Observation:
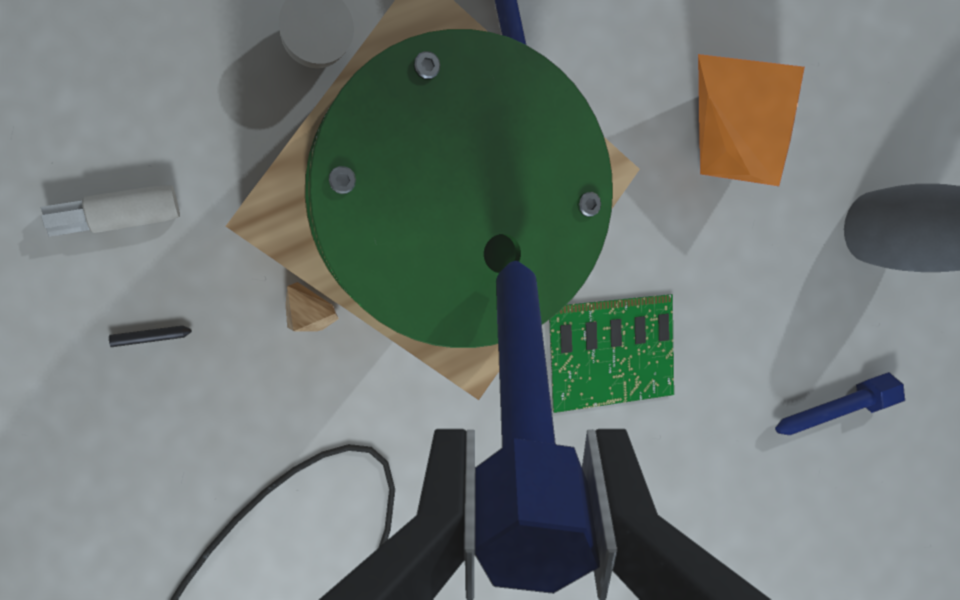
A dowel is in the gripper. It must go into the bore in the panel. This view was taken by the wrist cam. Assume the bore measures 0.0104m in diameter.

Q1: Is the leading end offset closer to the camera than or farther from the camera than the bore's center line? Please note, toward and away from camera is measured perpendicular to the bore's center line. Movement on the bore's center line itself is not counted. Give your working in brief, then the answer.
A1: Leading end at (515, 268), bore at (502, 253)
Gap along the axis ≈ 6.6 mm
Pushed straight in, it lands at (506, 266)
Its miss has a component of 6.1 px farther from the camera
Scale that way ≈ 3.6 px/mm
Offset = 6.1 / 3.6 = 1.7 mm
=> Farther

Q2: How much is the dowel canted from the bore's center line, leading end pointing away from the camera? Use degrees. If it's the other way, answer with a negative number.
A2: 11

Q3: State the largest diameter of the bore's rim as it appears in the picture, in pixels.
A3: 40 px

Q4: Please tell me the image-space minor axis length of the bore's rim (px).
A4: 37 px

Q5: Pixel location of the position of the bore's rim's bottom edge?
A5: (498, 273)

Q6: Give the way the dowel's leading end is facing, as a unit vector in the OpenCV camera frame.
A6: [0.00, -0.60, 0.80]

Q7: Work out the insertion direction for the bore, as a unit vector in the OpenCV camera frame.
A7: [-0.29, -0.11, 0.95]

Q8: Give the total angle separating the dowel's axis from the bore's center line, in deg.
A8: 34 degrees
